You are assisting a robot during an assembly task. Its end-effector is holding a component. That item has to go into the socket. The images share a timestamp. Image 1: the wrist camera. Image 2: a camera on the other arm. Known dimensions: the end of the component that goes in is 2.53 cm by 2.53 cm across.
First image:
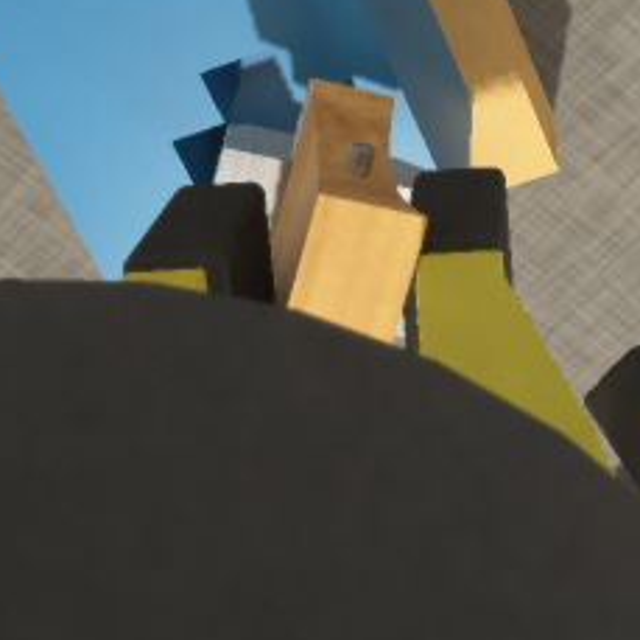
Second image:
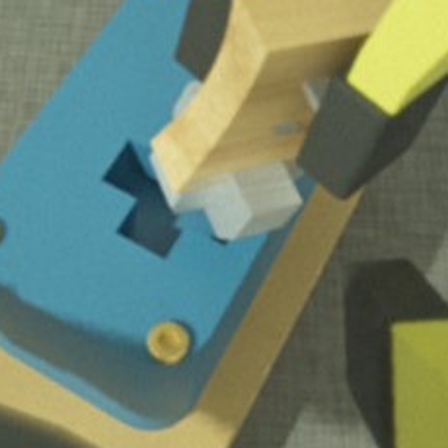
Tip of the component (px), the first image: (320,168)
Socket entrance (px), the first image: (276,143)
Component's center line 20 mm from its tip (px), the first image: (323,227)
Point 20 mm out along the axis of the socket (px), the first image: (250,227)
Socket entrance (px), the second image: (175,190)
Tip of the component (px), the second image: (213,185)
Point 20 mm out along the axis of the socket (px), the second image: (181,134)
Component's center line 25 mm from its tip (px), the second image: (267,109)
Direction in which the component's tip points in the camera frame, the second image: [-0.26, 0.56, 0.79]
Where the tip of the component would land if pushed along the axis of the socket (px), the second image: (209,211)
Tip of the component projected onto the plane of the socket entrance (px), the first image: (329,129)

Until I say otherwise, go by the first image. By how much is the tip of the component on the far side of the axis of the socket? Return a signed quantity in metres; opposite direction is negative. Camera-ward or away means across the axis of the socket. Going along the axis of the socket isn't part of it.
-0.0040

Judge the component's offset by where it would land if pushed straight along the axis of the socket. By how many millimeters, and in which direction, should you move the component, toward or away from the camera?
4.0 mm away from the camera

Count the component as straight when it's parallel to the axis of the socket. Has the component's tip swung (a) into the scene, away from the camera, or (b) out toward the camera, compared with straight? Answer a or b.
a

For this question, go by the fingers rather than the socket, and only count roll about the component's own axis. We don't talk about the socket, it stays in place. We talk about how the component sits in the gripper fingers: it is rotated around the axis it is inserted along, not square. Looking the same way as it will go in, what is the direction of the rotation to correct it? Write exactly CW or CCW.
CCW

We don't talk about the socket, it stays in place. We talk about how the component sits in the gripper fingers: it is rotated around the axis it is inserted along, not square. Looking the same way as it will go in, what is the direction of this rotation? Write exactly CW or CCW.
CW

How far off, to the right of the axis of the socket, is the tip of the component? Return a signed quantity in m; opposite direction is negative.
0.0063

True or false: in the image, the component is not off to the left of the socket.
True

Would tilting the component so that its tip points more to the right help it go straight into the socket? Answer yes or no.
yes

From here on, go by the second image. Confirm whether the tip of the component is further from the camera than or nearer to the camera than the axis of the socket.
Nearer

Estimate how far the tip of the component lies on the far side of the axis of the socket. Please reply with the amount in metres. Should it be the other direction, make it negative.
-0.0033
